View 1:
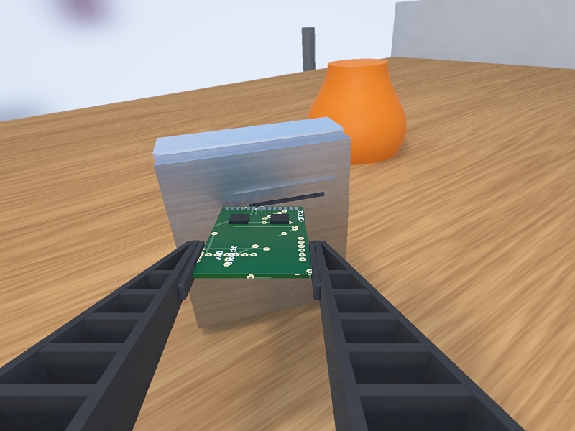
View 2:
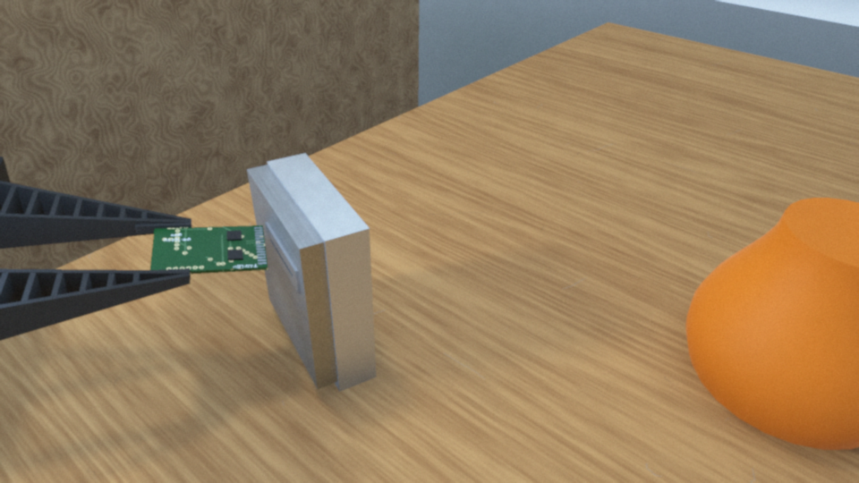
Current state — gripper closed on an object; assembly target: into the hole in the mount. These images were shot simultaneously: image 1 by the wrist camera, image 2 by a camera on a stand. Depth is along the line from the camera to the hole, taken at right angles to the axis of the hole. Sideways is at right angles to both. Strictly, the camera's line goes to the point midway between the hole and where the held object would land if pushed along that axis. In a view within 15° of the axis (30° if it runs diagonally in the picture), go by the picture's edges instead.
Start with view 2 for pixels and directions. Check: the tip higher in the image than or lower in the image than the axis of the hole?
higher
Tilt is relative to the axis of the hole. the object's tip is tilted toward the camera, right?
yes
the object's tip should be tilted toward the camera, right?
no
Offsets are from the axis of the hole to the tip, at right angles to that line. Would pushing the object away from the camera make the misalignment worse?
Yes
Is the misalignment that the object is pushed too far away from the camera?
Yes
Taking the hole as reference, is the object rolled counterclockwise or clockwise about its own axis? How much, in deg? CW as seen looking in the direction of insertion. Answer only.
4° clockwise
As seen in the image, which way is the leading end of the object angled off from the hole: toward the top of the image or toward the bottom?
bottom
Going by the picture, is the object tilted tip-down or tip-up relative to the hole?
tip-down
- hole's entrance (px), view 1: (287, 199)
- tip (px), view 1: (263, 208)
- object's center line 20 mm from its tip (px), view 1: (259, 230)
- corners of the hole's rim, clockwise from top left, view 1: (248, 204), (324, 191), (324, 195), (249, 208)
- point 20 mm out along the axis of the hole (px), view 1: (301, 225)
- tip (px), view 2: (265, 246)
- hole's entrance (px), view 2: (281, 257)
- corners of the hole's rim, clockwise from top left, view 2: (269, 237), (292, 274), (293, 278), (270, 240)
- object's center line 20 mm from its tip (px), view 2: (218, 248)
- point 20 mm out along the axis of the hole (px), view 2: (236, 270)
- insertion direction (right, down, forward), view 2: [0.87, -0.27, 0.41]
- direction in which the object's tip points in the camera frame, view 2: [0.95, -0.04, 0.31]
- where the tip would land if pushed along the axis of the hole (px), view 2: (273, 244)
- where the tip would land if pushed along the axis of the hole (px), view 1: (261, 203)
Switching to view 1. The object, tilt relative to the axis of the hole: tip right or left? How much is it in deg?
10° right
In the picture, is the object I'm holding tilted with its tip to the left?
No
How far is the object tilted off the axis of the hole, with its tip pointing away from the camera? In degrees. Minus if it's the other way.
11
